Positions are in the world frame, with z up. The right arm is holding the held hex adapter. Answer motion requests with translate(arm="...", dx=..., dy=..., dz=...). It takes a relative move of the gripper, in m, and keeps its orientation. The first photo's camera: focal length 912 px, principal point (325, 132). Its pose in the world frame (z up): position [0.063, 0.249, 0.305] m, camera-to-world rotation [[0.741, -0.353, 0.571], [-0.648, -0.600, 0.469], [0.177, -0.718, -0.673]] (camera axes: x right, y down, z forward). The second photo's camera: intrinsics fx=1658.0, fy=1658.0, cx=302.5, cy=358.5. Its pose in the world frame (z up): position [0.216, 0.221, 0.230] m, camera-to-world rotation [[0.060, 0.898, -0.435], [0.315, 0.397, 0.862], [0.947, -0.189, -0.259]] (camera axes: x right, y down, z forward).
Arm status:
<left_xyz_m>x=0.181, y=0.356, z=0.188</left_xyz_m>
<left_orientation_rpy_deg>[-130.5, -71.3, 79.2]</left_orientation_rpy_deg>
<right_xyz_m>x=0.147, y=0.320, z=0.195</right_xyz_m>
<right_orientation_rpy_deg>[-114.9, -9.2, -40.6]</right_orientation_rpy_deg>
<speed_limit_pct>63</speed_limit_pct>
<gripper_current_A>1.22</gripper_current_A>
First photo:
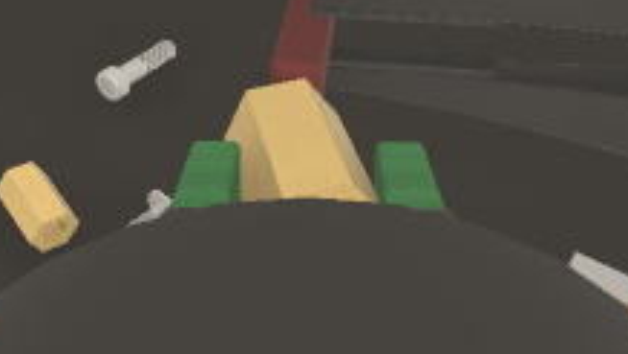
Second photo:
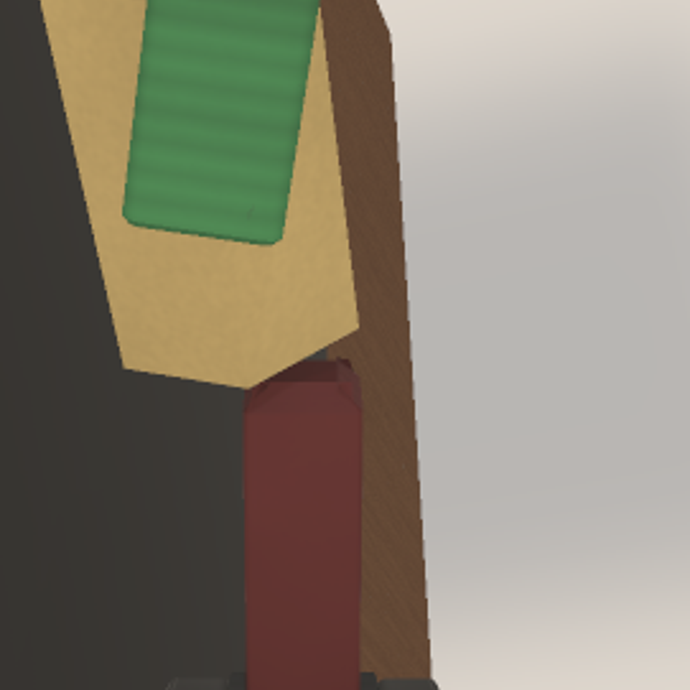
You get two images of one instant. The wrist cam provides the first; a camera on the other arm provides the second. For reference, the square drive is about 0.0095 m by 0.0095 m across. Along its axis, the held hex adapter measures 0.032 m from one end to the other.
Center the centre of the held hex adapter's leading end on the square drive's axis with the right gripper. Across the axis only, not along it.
translate(arm="right", dx=0.002, dy=0.000, dz=0.006)

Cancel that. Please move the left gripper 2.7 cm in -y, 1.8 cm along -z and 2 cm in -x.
translate(arm="left", dx=-0.020, dy=-0.027, dz=-0.018)
